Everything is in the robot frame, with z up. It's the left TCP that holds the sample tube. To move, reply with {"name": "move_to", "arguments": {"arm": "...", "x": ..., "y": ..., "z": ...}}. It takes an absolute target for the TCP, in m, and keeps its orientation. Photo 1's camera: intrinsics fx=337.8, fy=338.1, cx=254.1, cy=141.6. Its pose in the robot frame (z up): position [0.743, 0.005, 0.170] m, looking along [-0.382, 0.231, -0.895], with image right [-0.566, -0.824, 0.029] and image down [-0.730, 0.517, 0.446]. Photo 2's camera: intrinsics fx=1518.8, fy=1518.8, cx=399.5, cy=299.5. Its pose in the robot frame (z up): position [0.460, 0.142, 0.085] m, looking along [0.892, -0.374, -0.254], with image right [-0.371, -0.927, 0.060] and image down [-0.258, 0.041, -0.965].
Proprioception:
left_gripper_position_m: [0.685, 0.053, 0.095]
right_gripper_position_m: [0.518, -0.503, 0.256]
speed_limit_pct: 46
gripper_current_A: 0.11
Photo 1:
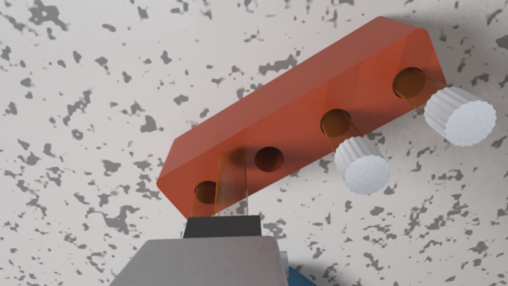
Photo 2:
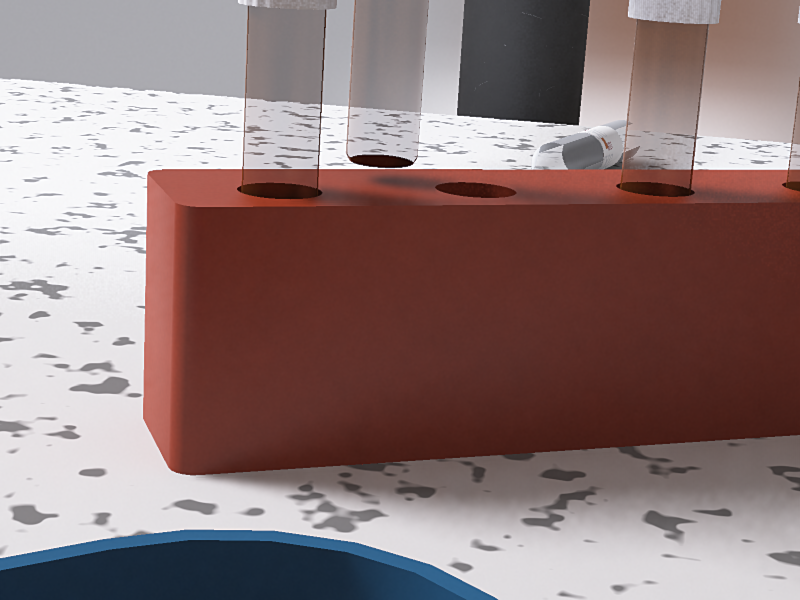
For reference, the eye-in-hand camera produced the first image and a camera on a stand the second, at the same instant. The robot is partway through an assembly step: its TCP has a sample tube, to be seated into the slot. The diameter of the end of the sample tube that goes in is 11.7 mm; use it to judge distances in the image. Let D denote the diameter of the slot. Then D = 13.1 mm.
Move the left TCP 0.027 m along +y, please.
{"name": "move_to", "arguments": {"arm": "left", "x": 0.685, "y": 0.080, "z": 0.095}}
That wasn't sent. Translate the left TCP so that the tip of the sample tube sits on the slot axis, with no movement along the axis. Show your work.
Now at [0.685, 0.053, 0.095]
Move by [-0.010, -0.013, 0.000]
x: 0.685 - 0.010 = 0.675
y: 0.053 - 0.013 = 0.040
z: 0.095 + 0.000 = 0.095
Answer: {"name": "move_to", "arguments": {"arm": "left", "x": 0.675, "y": 0.040, "z": 0.095}}
